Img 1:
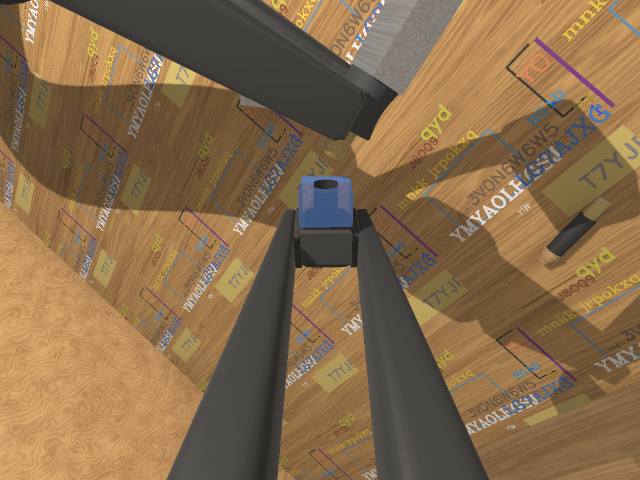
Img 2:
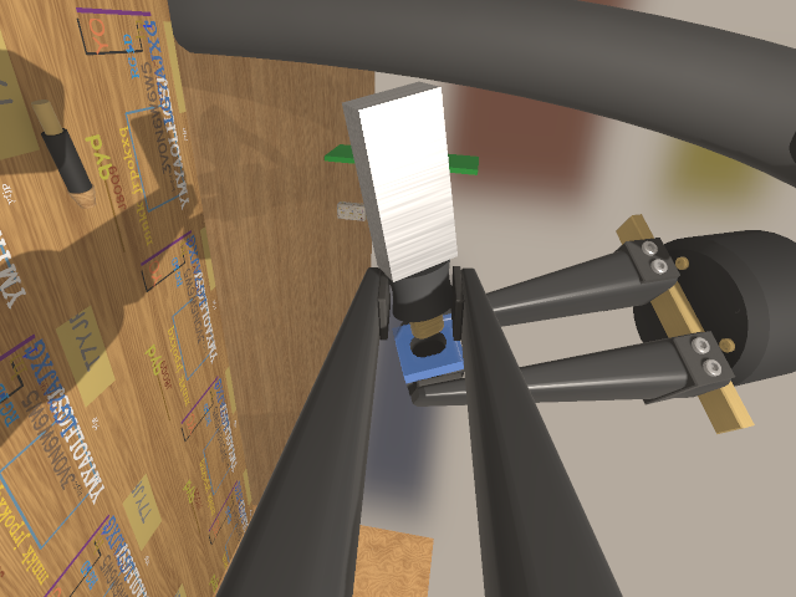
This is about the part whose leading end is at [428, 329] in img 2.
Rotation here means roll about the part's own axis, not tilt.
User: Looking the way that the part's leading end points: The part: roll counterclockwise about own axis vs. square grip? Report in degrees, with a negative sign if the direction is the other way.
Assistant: 28

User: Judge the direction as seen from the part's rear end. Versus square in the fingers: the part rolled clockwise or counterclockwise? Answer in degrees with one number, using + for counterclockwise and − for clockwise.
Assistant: 28
